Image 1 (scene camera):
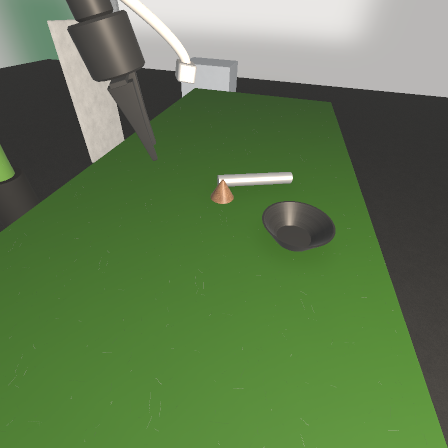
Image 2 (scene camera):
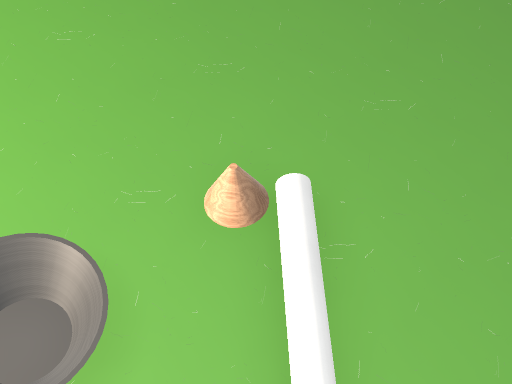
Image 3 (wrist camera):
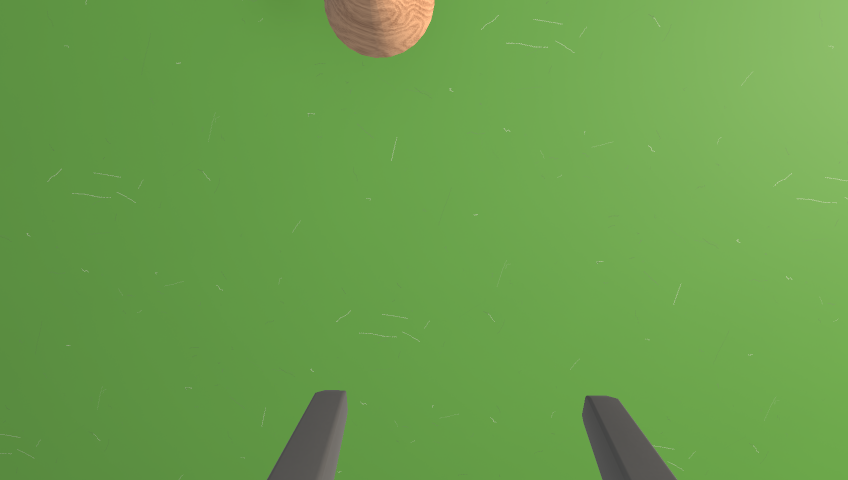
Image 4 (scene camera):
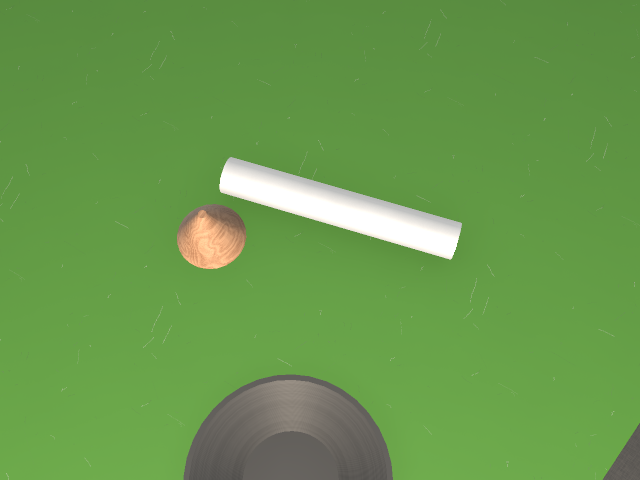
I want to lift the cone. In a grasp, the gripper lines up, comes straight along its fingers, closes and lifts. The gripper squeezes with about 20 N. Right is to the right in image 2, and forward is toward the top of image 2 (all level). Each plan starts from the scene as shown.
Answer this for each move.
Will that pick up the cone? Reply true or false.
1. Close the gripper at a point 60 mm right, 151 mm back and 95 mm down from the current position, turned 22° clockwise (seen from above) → false
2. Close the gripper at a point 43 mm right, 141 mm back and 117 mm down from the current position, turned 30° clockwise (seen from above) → false
